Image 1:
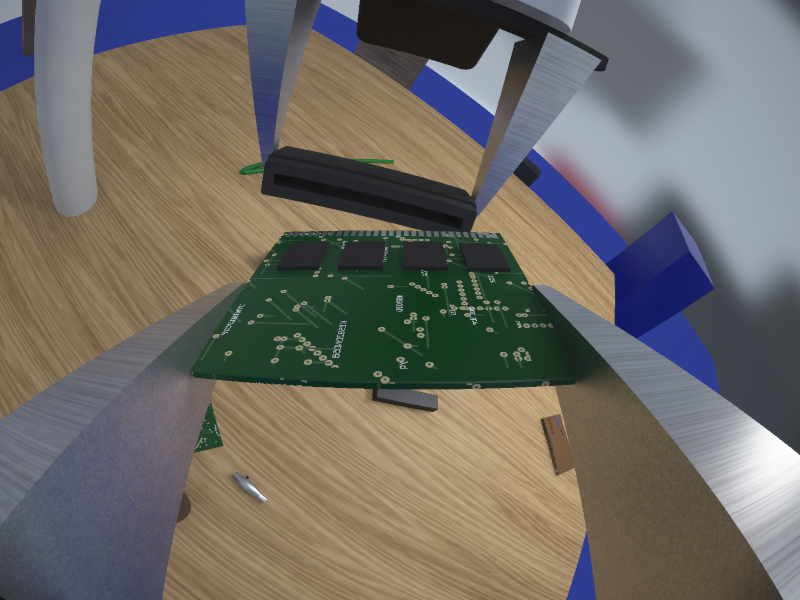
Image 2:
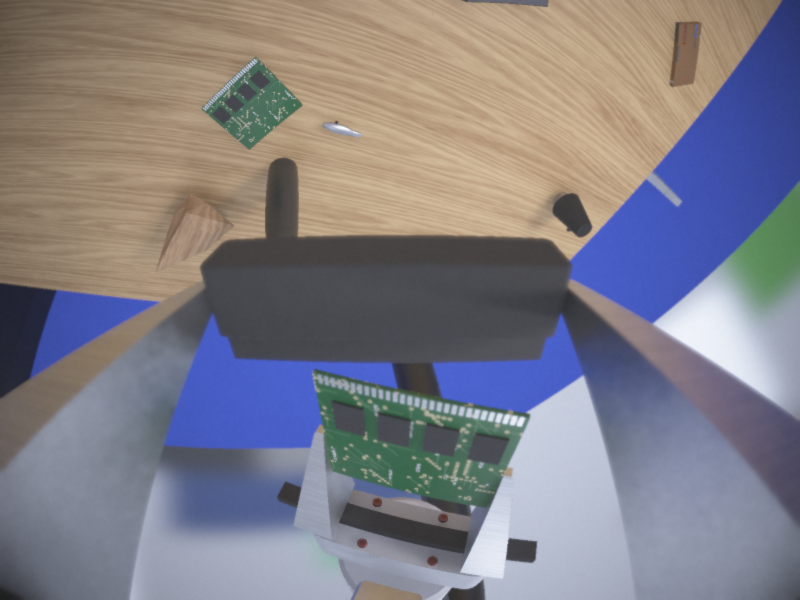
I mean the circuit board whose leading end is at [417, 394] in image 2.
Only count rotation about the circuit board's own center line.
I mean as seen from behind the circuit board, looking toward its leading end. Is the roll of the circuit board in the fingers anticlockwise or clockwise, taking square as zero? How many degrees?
0.0°
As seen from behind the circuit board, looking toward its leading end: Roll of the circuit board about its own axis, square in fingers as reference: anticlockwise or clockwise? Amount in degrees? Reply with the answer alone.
0.0°
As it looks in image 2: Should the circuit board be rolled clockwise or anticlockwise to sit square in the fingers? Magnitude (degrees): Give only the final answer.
0.0°
